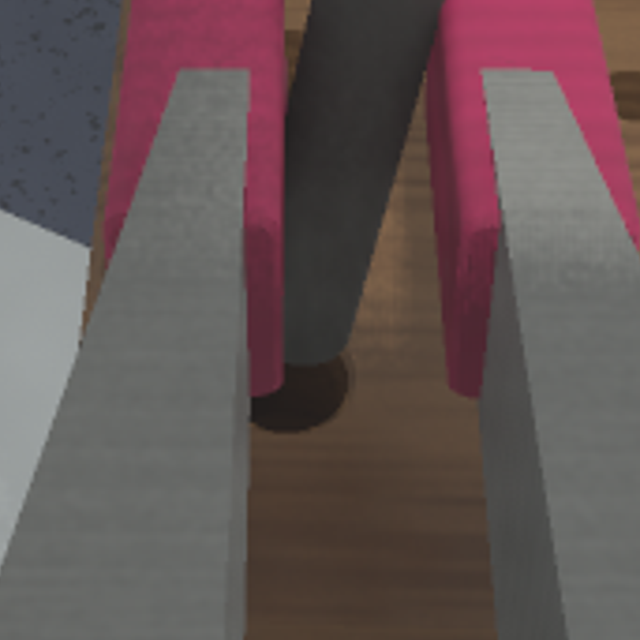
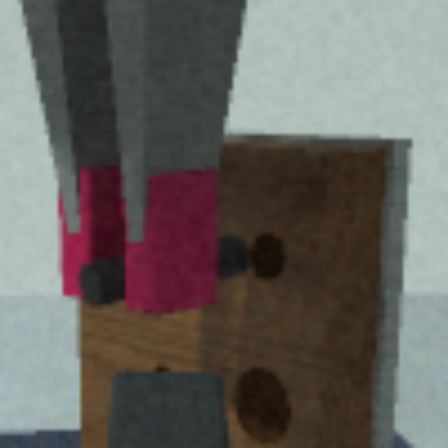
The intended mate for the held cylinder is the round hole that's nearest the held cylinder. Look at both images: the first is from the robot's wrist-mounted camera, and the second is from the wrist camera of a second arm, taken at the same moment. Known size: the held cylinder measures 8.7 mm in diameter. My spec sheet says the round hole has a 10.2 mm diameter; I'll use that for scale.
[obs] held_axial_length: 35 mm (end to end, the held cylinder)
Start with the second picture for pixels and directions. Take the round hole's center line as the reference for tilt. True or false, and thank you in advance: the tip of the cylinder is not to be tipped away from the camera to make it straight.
False

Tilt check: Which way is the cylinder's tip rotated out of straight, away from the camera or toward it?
The tip is rotated 10.3° toward the camera.

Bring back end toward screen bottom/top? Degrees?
Toward screen top, 4.3°

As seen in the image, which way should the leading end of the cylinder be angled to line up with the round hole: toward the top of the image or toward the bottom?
bottom

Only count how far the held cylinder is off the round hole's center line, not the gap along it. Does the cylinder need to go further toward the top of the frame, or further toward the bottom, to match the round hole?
Further toward the bottom

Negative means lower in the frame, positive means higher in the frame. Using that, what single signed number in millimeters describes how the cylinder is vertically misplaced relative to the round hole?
+1.0 mm
